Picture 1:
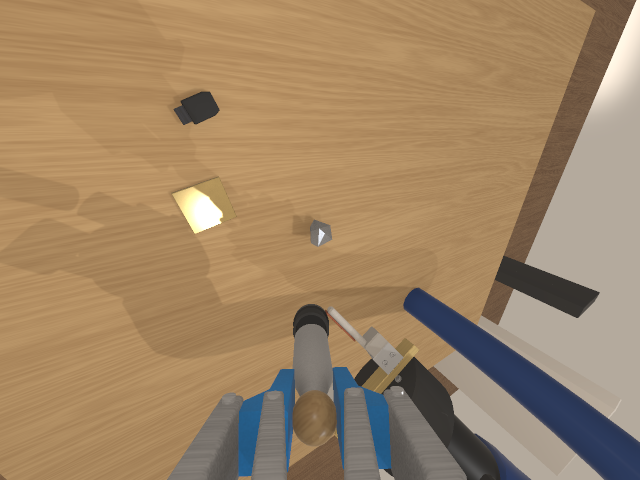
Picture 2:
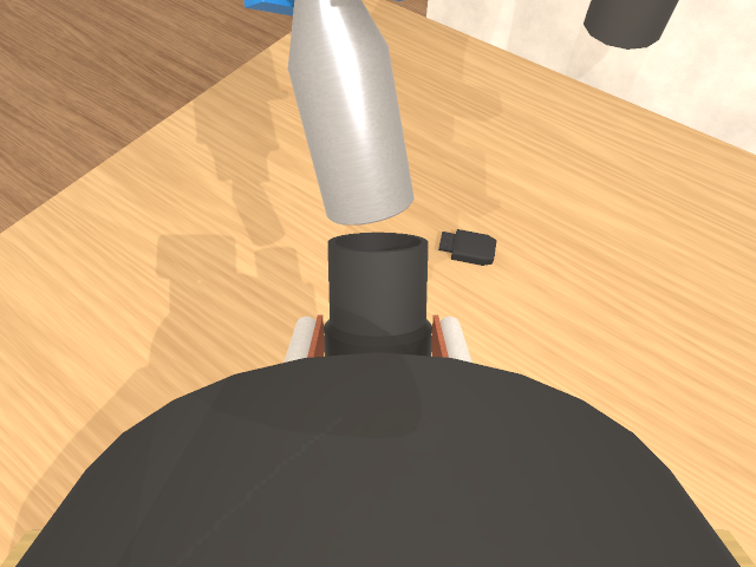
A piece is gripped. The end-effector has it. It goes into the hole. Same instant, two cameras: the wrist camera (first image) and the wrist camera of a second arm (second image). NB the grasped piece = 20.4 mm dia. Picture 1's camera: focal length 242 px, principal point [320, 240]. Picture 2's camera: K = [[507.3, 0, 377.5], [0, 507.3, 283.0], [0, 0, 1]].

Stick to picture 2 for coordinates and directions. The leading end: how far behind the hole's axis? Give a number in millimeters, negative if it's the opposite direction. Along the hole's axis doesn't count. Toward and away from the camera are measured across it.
-1.7

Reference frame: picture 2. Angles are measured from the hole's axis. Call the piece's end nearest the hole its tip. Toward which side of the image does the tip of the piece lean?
Right

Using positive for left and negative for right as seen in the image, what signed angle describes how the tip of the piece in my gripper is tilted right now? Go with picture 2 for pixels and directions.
-11°

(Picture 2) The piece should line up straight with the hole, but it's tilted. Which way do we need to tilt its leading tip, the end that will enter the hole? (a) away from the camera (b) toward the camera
b

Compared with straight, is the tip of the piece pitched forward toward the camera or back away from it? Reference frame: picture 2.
The tip is pitched back away from the camera.
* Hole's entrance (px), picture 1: [311, 331]
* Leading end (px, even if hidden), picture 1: [311, 338]
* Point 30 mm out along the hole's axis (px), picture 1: [310, 345]
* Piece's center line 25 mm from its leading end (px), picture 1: [312, 366]
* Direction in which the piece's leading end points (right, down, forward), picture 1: [-0.06, -0.19, 0.98]
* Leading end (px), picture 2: [370, 206]
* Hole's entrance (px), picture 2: [377, 241]
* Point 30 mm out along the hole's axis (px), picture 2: [377, 107]
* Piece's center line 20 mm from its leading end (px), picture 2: [351, 118]
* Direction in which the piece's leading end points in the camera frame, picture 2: [0.19, 0.85, 0.49]
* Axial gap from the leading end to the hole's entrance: 8.4 mm
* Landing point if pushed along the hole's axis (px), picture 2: [370, 242]
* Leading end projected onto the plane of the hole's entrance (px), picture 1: [311, 334]

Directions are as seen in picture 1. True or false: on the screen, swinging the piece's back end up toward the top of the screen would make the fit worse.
False
